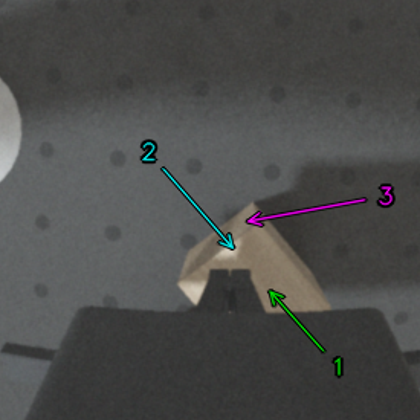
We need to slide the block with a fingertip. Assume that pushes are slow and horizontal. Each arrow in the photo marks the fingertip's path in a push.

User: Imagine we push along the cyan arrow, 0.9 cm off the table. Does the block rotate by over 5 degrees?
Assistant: No
